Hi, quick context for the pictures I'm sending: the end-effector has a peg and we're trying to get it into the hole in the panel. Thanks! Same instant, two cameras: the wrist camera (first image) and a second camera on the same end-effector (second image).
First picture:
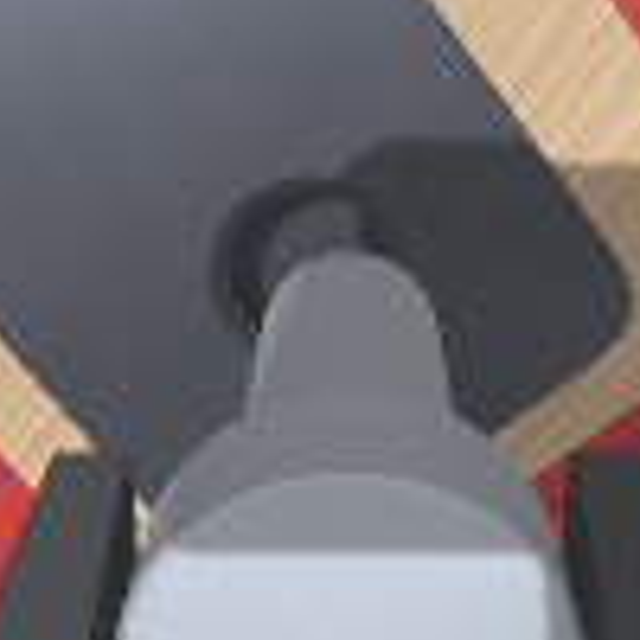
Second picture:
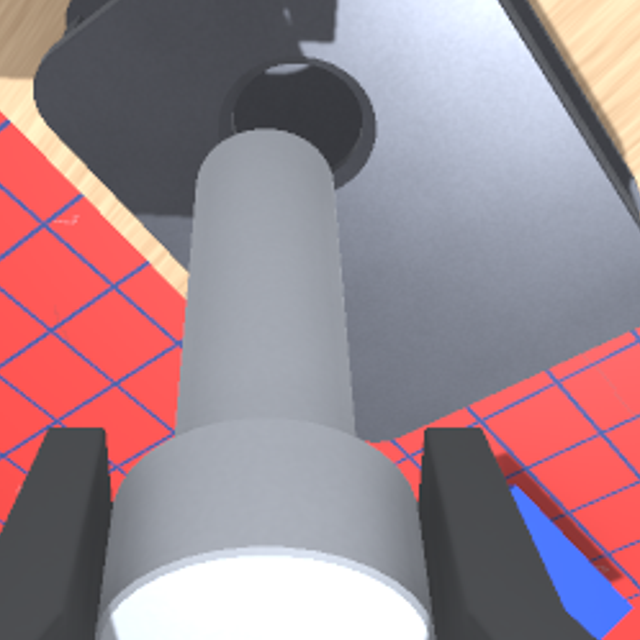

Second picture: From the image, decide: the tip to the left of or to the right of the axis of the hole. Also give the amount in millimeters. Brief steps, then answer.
Tip at (265, 190), hole at (297, 130)
Gap along the axis ≈ 19.8 mm
Pushed straight in, it lands at (273, 119)
Its miss has a component of 24.8 px left
Scale that way ≈ 6.65 px/mm
Offset = 24.8 / 6.65 = 3.7 mm
Final answer: Left, 3.7 mm

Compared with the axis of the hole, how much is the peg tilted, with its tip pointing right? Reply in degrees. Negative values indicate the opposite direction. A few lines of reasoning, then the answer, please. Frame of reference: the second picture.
Tip at (265, 190)
50 mm back along its center line: (265, 454)
If it were straight, that would be at (235, 452)
The difference has a component of 29.6 px right
At about 9.76 px/mm, that's 29.6 / 9.76 = 3.0 mm
Its tail end leans asin(3.0 / 50) = 3° that way, so its tip points left
Final answer: -3
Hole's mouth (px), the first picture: (308, 274)
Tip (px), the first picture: (349, 337)
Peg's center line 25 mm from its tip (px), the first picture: (349, 418)
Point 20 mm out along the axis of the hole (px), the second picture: (291, 202)
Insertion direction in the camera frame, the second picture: [0.06, -0.67, 0.74]
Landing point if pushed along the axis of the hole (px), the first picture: (339, 287)
